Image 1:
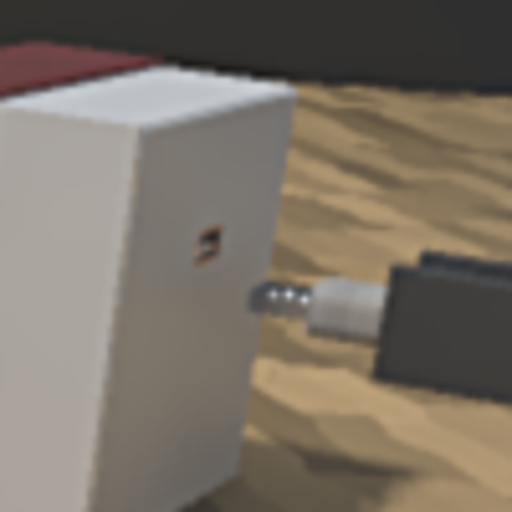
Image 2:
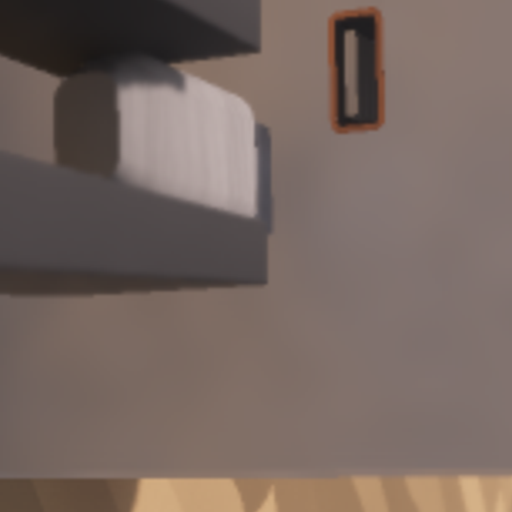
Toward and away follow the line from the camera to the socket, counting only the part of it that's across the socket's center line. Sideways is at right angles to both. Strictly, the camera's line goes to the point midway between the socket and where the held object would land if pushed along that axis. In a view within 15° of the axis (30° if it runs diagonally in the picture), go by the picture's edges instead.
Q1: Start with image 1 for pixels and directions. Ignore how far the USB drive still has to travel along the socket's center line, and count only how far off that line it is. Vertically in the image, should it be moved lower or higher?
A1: Higher

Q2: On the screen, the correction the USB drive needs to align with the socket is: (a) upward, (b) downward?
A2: (a) upward

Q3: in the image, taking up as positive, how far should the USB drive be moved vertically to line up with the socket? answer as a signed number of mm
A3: +7.8 mm

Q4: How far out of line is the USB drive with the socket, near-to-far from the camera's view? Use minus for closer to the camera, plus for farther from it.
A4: +14.2 mm

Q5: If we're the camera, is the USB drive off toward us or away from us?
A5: away from us
